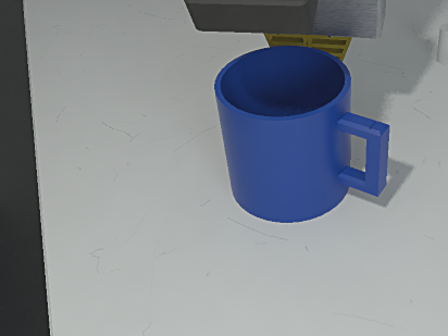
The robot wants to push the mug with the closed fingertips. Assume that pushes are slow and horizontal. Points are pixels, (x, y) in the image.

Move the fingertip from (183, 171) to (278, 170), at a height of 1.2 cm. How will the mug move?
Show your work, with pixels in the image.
In the image, it goes mostly right.
The center of mass is at (295, 143). Projected to the push's height, it's at (296, 169).
The push's line passes through the center of mass.
Pushing right, through the center of mass, slides it with almost no turn.
Answer: It slides along with almost no turn.
